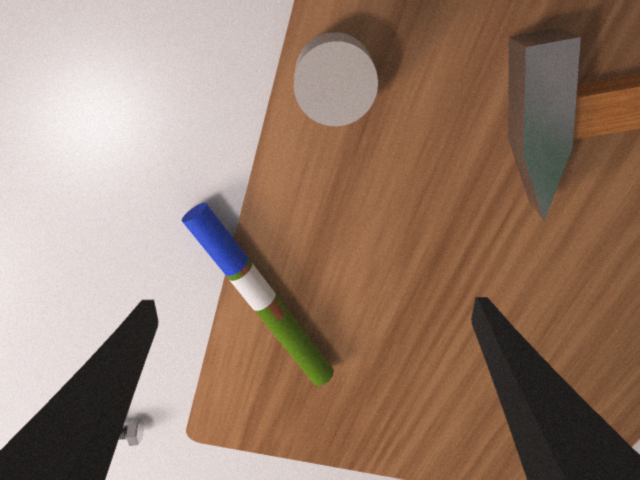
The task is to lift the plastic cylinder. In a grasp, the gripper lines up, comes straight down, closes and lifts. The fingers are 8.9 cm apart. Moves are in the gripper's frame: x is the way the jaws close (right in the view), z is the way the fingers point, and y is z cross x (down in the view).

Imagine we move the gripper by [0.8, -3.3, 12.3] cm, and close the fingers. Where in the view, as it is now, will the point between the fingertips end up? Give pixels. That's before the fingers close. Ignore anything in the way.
[332, 76]

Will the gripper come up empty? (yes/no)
no

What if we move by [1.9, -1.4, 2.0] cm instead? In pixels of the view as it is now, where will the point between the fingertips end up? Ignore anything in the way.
[377, 231]

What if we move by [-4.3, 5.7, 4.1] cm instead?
[209, 356]
